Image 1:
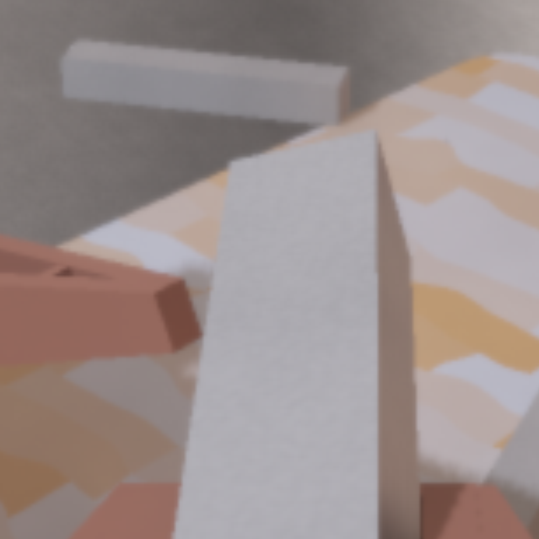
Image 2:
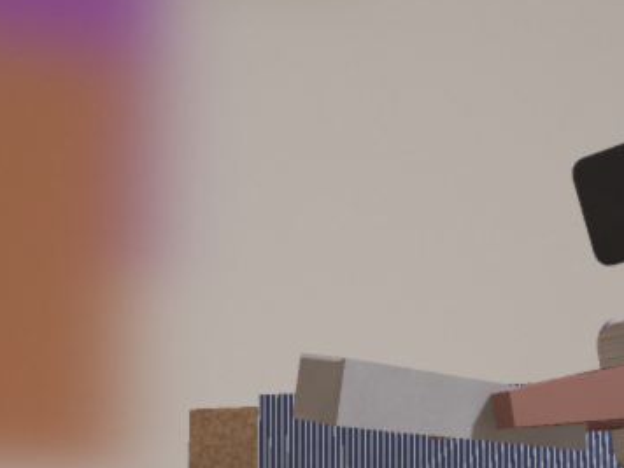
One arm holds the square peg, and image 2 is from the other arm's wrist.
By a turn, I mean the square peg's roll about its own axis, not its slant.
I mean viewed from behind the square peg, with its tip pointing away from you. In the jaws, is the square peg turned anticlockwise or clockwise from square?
anticlockwise

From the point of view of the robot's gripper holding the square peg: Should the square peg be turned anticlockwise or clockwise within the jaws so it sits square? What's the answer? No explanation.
clockwise
